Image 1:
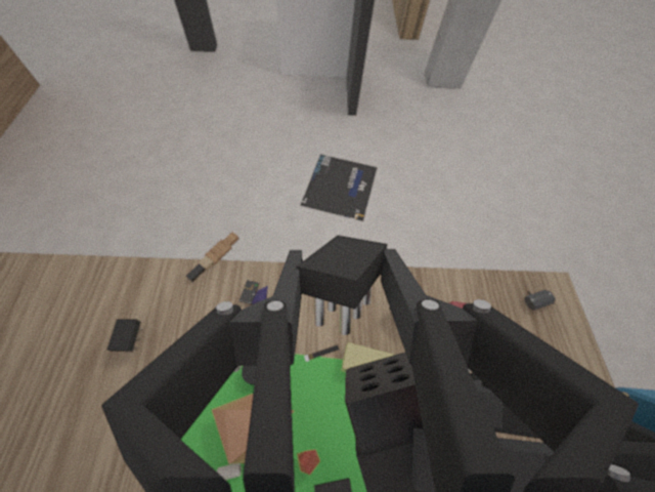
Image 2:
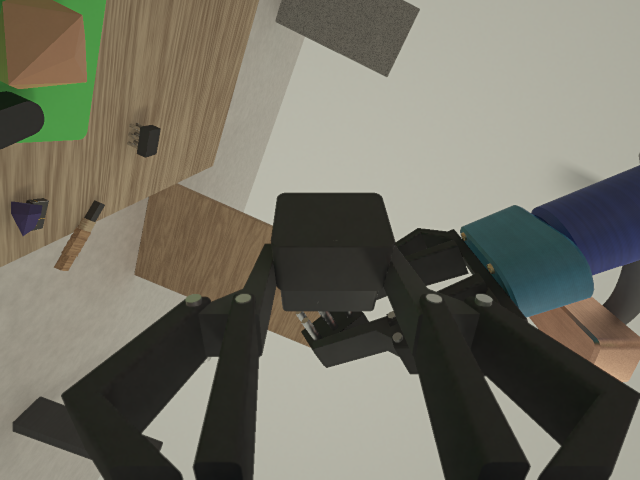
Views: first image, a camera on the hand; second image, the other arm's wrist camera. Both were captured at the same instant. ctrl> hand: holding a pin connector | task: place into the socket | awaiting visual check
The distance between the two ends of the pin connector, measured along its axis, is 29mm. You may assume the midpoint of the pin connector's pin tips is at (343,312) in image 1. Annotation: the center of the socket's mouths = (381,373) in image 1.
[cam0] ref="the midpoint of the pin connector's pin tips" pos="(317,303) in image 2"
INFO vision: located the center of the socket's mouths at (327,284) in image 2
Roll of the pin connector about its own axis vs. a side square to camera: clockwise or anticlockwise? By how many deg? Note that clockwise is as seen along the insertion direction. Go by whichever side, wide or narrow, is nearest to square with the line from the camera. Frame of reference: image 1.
clockwise, 23.6°
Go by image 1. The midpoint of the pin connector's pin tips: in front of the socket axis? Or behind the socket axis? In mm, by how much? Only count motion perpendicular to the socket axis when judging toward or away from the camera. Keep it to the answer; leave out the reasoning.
behind, 4.4 mm
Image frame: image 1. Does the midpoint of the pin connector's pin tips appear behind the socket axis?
yes
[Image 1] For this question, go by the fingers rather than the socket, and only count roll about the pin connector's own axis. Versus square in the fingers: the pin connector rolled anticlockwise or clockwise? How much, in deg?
clockwise, 27.9°
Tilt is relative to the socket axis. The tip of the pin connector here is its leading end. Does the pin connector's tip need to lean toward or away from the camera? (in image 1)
It needs to lean toward the camera.
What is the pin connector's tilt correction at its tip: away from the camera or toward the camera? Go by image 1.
The tip needs 31.1° toward the camera.
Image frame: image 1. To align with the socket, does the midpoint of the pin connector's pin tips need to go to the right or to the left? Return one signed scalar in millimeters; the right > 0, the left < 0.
7.7
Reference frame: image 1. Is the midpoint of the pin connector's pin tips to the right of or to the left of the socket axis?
left
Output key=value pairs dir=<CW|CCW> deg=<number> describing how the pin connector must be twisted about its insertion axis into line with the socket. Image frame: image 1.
dir=CCW deg=27.8
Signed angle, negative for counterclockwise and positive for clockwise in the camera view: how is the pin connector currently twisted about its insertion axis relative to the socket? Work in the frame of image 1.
27.8°
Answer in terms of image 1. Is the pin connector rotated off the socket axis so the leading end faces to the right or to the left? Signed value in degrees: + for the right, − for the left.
-15.9
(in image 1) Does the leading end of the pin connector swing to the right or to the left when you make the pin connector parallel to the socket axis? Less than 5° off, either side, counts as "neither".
right
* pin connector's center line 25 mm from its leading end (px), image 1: (344,262)
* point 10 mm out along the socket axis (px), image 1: (373,349)
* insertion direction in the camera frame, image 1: [0.29, 0.95, -0.13]
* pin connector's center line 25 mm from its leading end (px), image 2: (337,331)
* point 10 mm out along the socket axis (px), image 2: (326,295)
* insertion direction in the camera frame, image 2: [0.00, -0.72, -0.69]
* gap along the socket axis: 28.4 mm
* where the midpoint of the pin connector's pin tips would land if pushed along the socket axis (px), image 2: (318,272)
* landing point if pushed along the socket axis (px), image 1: (363,375)
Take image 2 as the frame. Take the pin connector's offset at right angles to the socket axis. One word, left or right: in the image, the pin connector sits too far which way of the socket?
left
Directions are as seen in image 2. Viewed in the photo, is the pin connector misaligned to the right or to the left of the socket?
Left
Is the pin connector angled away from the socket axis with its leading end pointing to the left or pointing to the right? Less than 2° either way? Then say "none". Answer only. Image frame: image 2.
left
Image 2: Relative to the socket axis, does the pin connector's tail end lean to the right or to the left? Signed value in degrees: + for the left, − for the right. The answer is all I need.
-30.6
